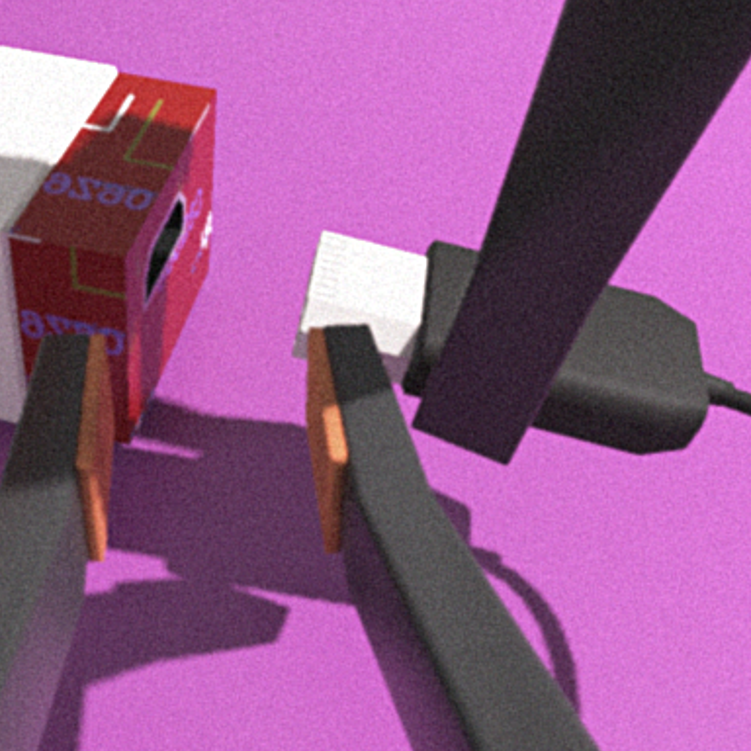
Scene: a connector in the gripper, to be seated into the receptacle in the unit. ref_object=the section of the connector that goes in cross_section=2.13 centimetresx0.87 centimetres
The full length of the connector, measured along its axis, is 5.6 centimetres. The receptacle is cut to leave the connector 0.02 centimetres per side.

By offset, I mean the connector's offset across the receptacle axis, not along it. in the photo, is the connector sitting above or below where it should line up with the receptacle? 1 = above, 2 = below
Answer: 2

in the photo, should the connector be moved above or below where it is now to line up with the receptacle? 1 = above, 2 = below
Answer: 1

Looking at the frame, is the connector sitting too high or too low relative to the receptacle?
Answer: Too low

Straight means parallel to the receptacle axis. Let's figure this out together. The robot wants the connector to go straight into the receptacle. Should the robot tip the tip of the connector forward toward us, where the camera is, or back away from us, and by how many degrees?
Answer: Back away from us, 8 degrees.

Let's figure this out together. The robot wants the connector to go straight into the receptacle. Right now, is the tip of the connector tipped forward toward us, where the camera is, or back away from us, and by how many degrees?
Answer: Forward toward us, 8 degrees.

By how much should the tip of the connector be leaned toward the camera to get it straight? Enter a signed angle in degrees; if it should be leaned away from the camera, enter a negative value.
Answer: -8°

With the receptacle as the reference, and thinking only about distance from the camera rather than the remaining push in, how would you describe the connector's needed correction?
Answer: Further from the camera

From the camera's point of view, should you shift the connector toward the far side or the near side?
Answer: The far side

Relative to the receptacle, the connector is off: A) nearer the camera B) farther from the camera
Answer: A

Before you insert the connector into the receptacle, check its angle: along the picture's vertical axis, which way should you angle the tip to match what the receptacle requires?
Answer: Down

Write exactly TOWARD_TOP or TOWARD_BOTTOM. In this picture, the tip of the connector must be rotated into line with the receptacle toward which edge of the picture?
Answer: TOWARD_BOTTOM

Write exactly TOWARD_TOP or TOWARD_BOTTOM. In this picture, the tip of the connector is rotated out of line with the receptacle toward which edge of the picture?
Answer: TOWARD_TOP
